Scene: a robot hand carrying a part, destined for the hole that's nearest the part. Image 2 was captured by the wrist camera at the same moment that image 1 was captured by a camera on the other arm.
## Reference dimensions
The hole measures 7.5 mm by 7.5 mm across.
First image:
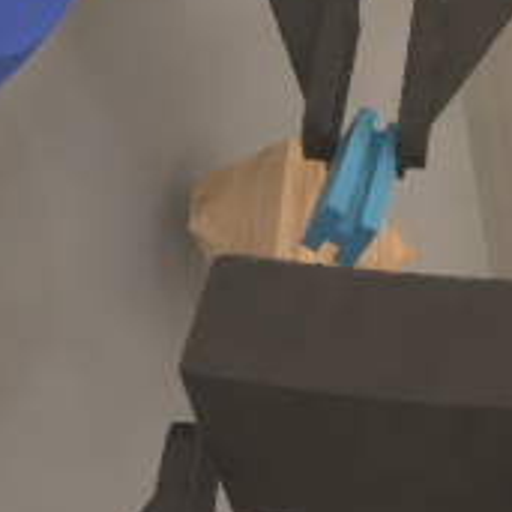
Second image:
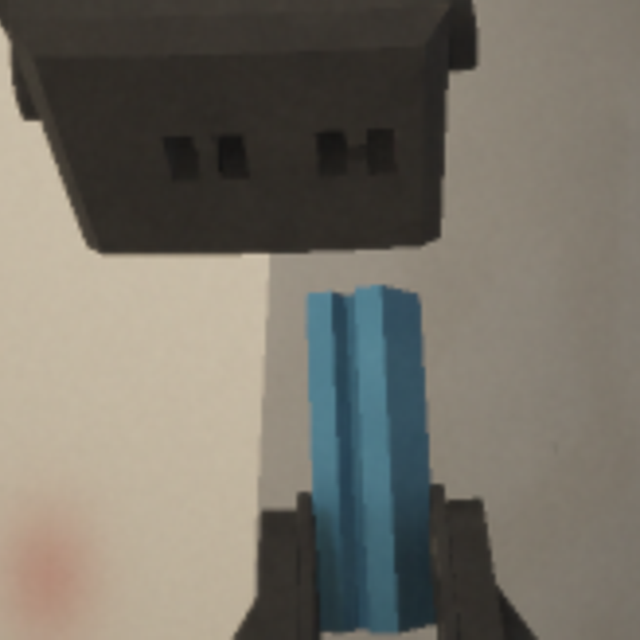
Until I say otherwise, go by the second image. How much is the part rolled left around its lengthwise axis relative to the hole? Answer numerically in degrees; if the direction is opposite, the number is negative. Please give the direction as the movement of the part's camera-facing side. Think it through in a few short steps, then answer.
Across its tip, its midline runs from (327, 299) to (400, 289)
Matched to the hole, that would run from (321, 296) to (405, 292)
So it's rolled about 29° left
So: +29

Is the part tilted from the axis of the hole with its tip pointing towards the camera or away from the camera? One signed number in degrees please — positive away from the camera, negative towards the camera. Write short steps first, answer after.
If it were straight, the part would be seen about 62° from end-on
It's seen about 81° from end-on
Its rear end leans 81 - 62 = 19° away from the camera, so its tip points towards the camera
So: -19

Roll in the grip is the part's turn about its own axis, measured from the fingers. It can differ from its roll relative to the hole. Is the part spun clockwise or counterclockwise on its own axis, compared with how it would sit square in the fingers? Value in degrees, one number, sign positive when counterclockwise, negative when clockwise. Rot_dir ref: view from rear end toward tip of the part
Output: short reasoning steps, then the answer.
Across its tip, its midline runs from (327, 299) to (400, 289)
Square in the fingers, that would run from (321, 296) to (405, 292)
So it's rolled about 29° counterclockwise
So: +29

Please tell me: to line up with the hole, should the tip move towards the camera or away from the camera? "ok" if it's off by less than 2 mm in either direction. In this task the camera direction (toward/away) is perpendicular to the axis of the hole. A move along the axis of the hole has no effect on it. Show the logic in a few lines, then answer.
The second image: tip at (363, 294), hole at (357, 153)
The first image: tip at (338, 238), hole at (316, 341)
Let g be the gap along the axis, d the offset away from the second image's camera, and s the offset to the right in the second image
s ≈ -0.1 mm
In the second image it looks 12.5 mm out along the axis: 0.82 g + 0.58 d = 12.5
In the first image it looks 13.2 mm out along the axis: 0.86 g - 0.5 d - 0.08 s = 13.2
Solving: g = 15.3 mm, d = -0.1 mm
So: ok
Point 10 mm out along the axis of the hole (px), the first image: (330, 272)
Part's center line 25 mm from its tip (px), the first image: (367, 147)
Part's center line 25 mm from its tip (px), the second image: (376, 577)
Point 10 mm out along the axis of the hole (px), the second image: (361, 243)
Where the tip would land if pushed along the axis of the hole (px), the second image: (356, 153)
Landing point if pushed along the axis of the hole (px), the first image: (316, 341)
